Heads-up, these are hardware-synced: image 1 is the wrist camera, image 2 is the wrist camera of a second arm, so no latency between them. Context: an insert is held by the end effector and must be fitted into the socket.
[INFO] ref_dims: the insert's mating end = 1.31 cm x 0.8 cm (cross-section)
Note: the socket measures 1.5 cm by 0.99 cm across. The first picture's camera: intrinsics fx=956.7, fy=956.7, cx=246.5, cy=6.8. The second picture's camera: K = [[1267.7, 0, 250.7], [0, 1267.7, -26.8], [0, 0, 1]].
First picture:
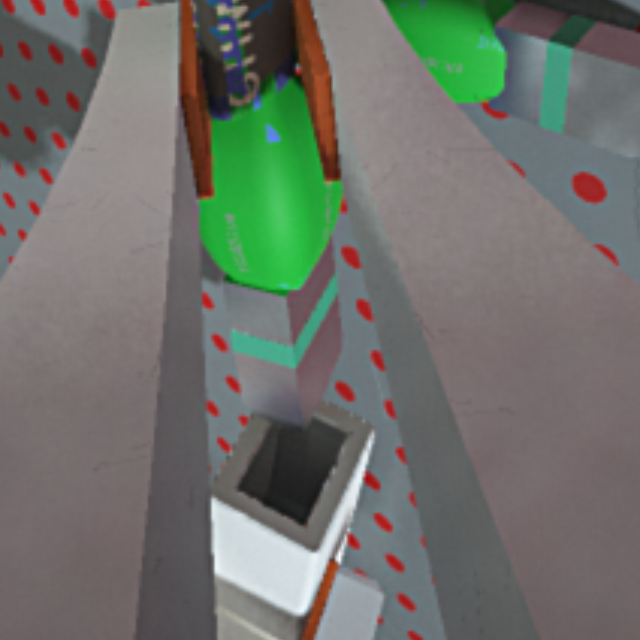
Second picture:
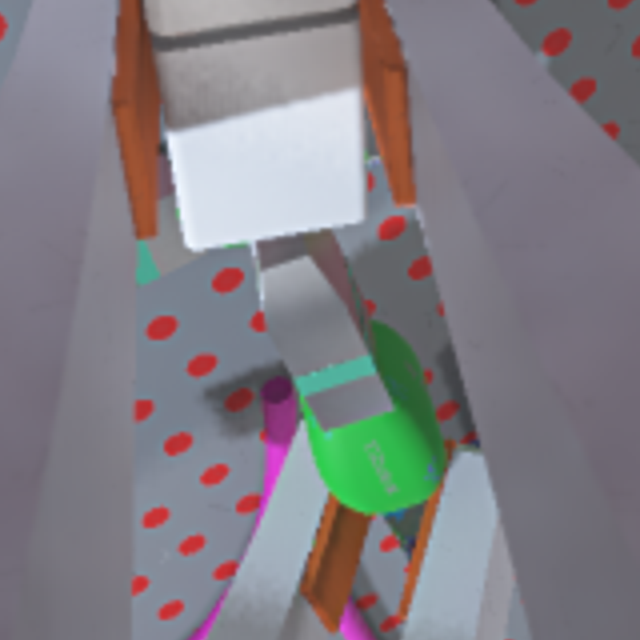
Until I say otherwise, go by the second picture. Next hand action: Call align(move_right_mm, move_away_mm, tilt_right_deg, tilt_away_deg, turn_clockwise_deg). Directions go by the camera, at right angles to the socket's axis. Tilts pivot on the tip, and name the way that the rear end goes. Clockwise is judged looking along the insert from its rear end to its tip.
align(-0.9, 0.0, -14, -2, 1)

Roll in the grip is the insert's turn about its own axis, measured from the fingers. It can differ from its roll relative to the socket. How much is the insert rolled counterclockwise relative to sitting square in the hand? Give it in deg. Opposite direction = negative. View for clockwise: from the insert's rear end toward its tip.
-30
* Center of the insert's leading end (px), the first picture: (298, 404)
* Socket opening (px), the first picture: (294, 458)
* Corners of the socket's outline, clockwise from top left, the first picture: (284, 399), (349, 431), (305, 524), (236, 487)
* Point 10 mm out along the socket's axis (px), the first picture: (303, 412)
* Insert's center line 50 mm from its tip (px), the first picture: (252, 61)
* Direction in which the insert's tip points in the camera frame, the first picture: [0.12, 0.90, 0.42]
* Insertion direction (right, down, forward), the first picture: [-0.09, 0.85, 0.53]
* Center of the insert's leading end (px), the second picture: (278, 232)
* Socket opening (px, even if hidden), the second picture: (260, 152)
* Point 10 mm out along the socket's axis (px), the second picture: (268, 225)
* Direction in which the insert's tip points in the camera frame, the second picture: [-0.32, -0.73, -0.60]
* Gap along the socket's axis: 11 mm
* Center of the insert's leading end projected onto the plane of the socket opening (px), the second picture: (269, 151)
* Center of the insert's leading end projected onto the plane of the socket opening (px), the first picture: (288, 456)
